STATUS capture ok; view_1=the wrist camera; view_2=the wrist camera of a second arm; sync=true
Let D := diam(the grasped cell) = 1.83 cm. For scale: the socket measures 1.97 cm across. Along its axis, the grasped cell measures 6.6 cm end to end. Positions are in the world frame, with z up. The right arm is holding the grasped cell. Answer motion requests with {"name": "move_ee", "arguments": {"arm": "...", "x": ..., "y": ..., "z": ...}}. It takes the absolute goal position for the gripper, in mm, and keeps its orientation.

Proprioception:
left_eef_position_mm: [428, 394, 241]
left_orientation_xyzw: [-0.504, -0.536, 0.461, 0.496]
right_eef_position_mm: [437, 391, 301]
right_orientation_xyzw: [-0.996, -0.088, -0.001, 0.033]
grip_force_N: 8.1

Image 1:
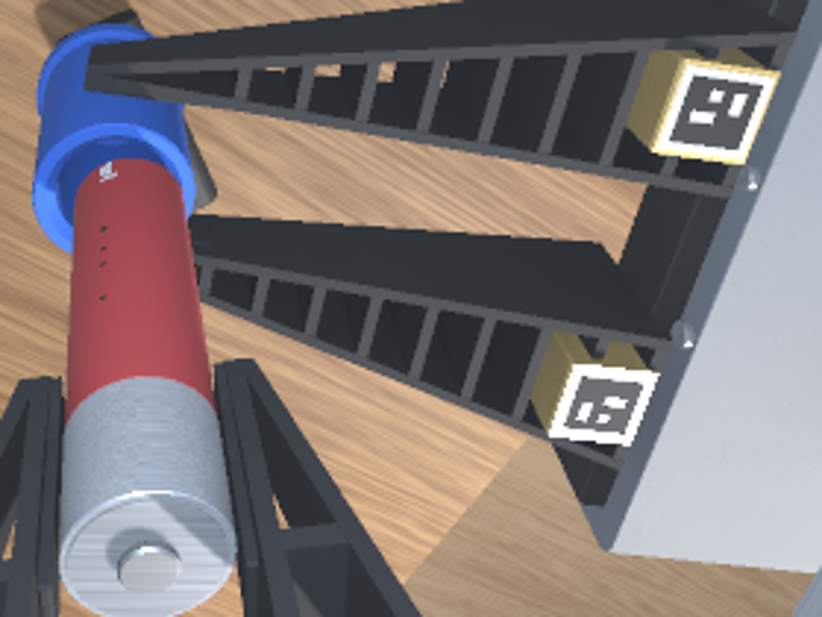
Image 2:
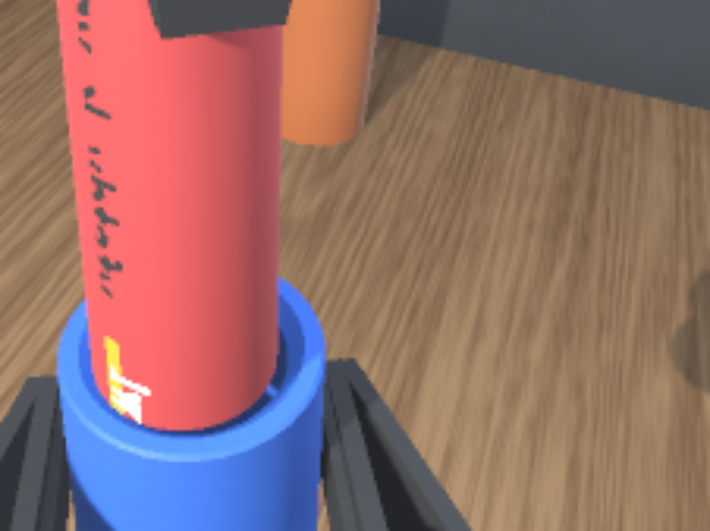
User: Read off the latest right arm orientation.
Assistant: [-0.996, -0.088, -0.001, 0.033]
